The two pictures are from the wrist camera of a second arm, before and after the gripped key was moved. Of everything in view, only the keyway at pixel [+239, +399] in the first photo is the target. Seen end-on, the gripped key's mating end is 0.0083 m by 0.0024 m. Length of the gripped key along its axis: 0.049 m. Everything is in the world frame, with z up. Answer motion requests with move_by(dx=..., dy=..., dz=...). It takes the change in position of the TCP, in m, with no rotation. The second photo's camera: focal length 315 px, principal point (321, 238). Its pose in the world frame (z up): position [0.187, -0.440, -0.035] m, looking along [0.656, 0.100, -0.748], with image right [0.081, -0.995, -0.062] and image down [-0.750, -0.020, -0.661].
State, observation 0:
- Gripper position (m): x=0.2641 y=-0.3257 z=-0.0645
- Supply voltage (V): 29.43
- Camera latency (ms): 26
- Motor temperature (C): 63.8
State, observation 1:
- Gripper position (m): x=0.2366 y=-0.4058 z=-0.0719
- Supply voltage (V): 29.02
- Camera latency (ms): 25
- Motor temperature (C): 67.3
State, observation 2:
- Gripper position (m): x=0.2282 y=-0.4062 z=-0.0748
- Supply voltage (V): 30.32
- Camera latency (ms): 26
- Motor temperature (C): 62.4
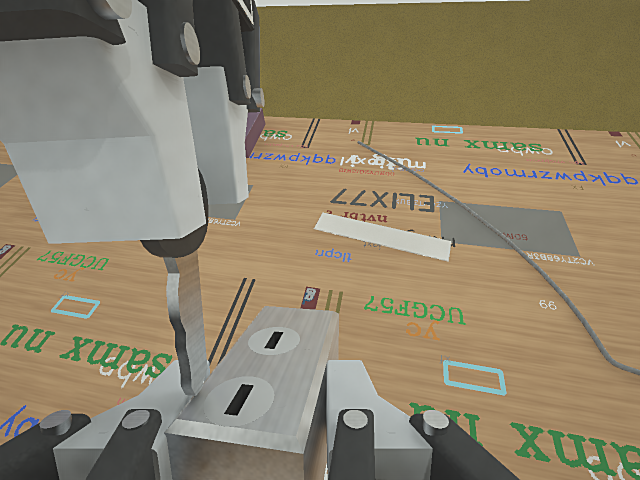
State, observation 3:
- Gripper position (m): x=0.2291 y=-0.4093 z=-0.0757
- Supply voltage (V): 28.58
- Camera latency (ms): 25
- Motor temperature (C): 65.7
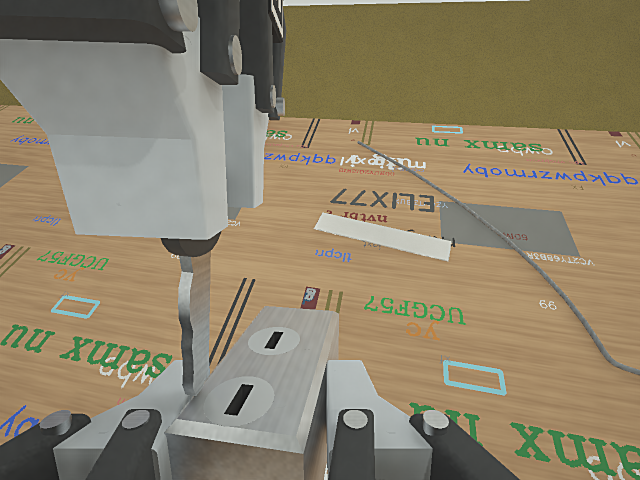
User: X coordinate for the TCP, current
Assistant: 0.2291

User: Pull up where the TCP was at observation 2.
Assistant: x=0.2282 y=-0.4062 z=-0.0748
